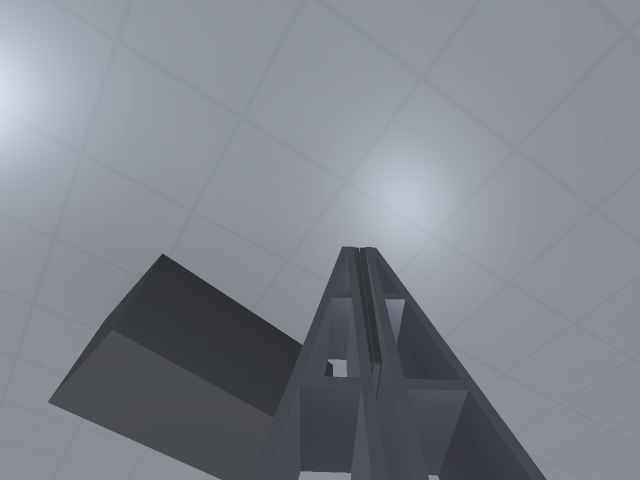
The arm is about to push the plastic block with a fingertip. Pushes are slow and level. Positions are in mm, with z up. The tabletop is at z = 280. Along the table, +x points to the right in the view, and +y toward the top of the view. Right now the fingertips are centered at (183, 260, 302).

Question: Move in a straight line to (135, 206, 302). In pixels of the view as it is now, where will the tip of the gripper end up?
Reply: (210, 391)

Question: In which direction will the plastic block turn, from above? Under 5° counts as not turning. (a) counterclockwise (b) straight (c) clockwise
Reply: b
